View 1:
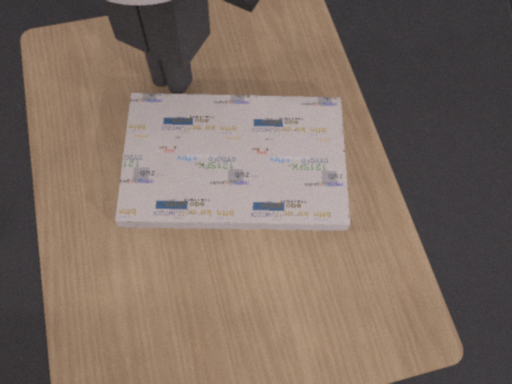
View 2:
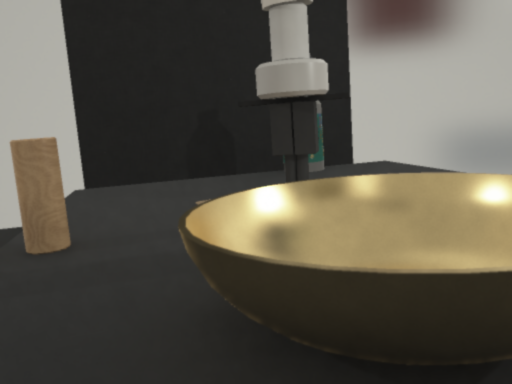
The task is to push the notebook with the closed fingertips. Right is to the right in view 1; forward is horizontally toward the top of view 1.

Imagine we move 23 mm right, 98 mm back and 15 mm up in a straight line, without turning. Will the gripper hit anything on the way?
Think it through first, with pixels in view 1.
Path of the gripper's tip: (172, 80) to (197, 206)
Height above the table: 6 mm to 21 mm
After 4 mm, a finger hits the notebook at (178, 94).
Answer: Yes.
